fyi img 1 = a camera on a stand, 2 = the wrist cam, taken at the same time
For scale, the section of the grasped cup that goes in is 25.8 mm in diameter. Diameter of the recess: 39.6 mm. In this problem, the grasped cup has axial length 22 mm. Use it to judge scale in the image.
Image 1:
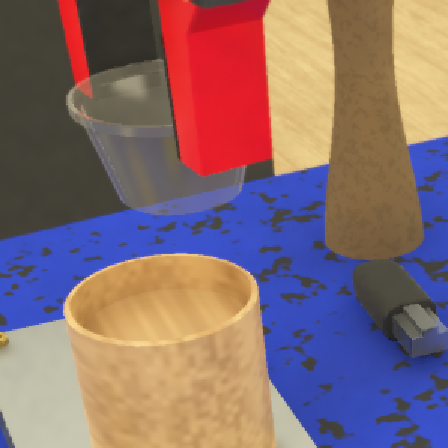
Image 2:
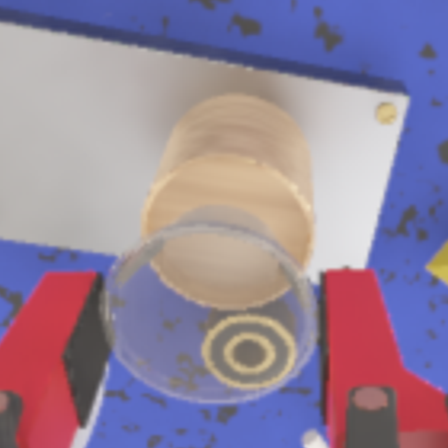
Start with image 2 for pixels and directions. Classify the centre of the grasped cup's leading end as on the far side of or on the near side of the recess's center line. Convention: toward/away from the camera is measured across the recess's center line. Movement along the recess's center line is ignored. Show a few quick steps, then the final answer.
Image 2: leading end at (221, 260), recess at (228, 238)
Image 1: leading end at (181, 189), recess at (161, 295)
Let g be the gap along the axis, d the offset away from image 2's camera, and s the offset to the right in image 2
s ≈ -0.8 mm
In image 2 it looks 4.9 mm out along the axis: 0.49 g + 0.87 d = 4.9
In image 1 it looks 22.2 mm out along the axis: 0.88 g - 0.08 d - 0.46 s = 22.2
Solving: g = 24.1 mm, d = -7.9 mm
Answer: near side
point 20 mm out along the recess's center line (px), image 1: (148, 214)
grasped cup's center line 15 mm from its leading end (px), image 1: (171, 123)
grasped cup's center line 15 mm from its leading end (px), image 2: (214, 301)
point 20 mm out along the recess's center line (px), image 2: (221, 282)
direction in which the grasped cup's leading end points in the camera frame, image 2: [-0.03, -0.58, 0.81]
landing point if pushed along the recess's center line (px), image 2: (229, 208)
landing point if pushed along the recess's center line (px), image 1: (195, 287)
